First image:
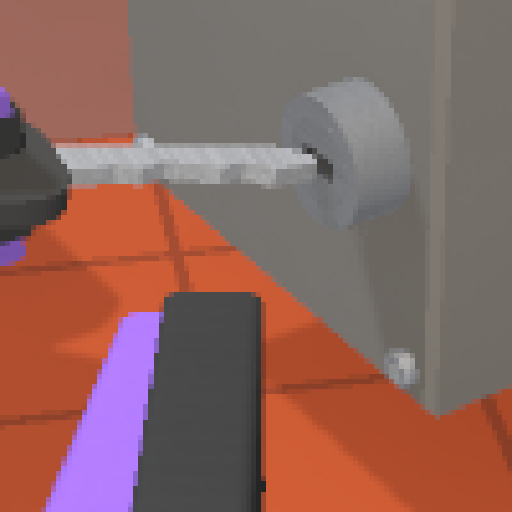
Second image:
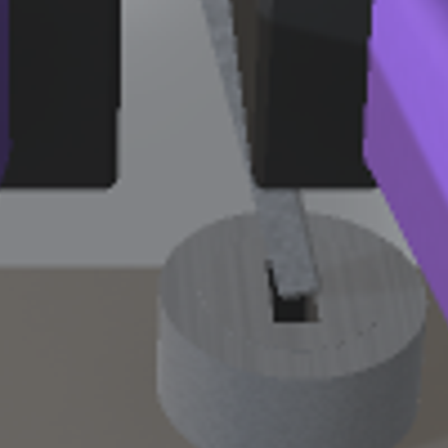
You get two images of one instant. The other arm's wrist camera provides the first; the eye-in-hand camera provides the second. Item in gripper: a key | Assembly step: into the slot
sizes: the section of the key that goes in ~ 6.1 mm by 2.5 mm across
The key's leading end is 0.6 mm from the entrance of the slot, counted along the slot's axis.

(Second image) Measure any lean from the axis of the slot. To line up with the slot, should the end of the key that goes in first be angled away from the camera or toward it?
toward
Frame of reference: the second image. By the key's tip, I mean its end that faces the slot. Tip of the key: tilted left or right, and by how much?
Right by 12°
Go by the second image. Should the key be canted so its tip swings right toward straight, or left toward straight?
Left
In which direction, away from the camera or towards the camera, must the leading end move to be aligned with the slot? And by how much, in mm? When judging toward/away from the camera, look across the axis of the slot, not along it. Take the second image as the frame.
0 mm
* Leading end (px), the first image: (313, 167)
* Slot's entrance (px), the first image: (318, 163)
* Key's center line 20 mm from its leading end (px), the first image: (163, 167)
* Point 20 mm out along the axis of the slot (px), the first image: (180, 211)
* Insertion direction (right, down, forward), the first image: [0.83, -0.35, 0.43]
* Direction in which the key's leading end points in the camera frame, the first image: [0.90, -0.05, 0.43]
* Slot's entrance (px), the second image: (292, 290)
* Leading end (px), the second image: (301, 285)
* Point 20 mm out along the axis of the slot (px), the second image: (306, 29)
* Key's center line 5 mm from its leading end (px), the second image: (288, 234)
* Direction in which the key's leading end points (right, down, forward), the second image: [0.23, 0.78, 0.58]
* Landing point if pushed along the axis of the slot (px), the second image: (301, 292)
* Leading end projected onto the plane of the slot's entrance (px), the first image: (317, 166)
